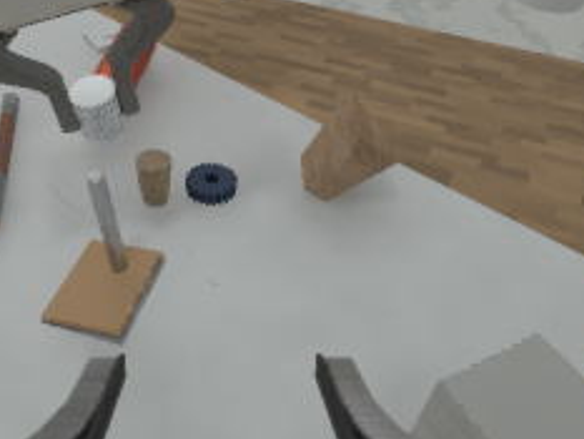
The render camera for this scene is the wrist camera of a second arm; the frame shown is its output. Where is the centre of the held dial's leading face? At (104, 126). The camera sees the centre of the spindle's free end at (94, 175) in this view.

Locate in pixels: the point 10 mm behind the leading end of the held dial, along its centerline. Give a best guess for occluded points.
(97, 107)

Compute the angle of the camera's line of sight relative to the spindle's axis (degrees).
55

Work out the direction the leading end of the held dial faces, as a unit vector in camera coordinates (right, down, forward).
[0.09, 0.56, 0.82]

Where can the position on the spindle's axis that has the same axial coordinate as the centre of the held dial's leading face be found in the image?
(85, 140)

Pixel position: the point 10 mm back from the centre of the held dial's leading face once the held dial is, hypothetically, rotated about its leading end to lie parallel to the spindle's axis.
(99, 104)

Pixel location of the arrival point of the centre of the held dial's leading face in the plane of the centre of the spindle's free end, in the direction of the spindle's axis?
(112, 160)

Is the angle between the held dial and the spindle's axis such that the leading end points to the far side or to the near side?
Far side

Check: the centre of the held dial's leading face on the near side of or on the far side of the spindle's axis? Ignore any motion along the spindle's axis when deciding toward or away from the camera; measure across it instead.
Far side

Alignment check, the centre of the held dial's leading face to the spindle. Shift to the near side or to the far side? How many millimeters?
7.4 mm to the near side

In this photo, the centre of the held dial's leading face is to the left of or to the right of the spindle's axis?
Right

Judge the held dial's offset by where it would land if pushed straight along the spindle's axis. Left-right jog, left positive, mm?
8.3 mm
